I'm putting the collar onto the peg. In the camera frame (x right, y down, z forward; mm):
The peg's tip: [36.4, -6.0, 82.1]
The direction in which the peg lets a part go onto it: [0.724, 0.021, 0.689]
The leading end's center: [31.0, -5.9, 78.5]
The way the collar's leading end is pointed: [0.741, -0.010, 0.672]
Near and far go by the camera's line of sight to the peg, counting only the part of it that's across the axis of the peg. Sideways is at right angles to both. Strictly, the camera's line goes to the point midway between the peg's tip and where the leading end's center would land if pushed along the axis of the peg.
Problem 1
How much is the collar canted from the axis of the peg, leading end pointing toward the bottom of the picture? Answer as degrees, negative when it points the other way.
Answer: -2
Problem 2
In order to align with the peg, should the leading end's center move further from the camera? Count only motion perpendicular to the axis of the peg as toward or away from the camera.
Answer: No
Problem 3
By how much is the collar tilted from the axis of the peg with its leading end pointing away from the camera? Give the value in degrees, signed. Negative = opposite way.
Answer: -1
